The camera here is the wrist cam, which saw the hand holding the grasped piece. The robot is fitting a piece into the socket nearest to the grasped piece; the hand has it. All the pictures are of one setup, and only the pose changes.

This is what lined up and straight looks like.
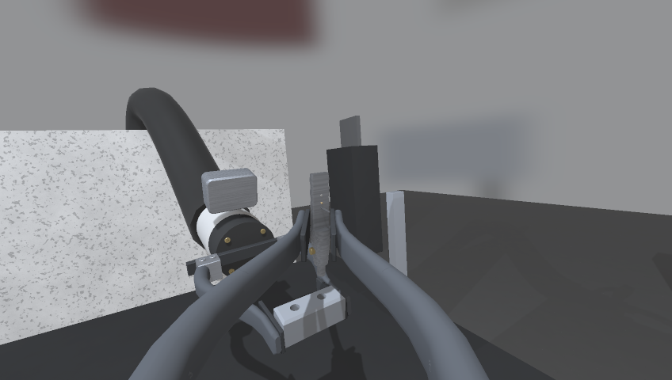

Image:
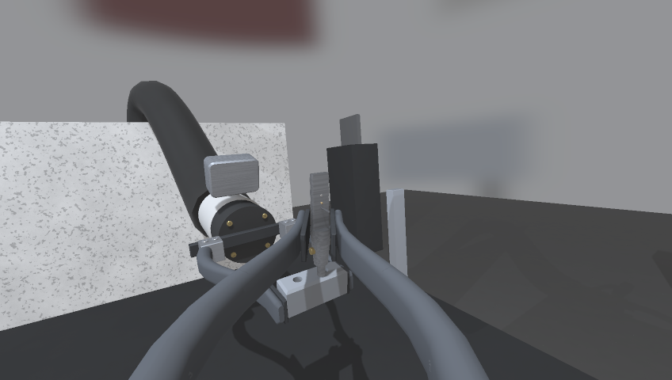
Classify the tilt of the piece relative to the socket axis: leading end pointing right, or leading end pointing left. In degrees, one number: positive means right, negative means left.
0.0

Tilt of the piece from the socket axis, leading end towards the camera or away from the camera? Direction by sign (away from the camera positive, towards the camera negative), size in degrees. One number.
0.0

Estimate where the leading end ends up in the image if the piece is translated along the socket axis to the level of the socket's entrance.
[321, 275]

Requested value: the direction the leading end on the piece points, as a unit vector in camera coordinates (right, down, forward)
[0.00, 0.97, 0.25]
